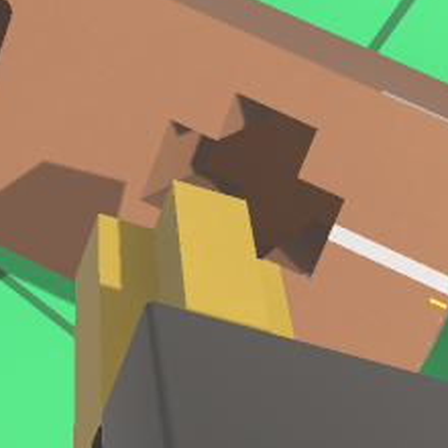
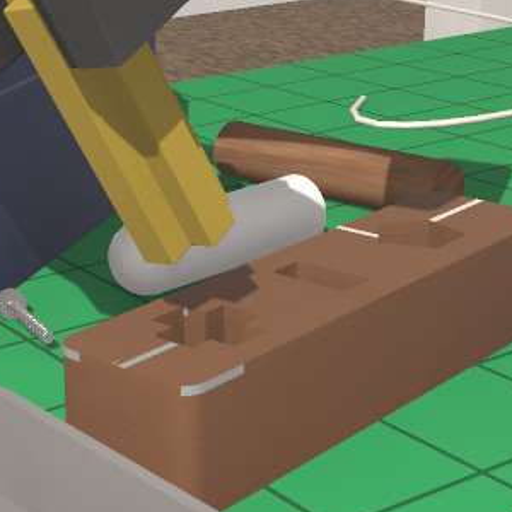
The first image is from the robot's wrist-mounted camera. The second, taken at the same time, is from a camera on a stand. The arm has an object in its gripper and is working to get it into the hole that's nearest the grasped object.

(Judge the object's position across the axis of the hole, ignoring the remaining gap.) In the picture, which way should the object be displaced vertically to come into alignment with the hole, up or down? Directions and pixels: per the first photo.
Up
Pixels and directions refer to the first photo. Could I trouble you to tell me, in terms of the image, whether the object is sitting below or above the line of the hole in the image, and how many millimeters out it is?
Below, 3.9 mm
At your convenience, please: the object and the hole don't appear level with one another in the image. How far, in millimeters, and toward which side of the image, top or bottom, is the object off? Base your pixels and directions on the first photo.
Toward the bottom, 3.9 mm
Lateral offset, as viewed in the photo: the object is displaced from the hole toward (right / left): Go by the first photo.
Left
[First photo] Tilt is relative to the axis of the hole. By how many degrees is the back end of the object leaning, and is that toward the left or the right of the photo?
19°, toward the right.
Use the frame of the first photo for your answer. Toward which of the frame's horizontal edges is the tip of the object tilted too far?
Toward the top edge
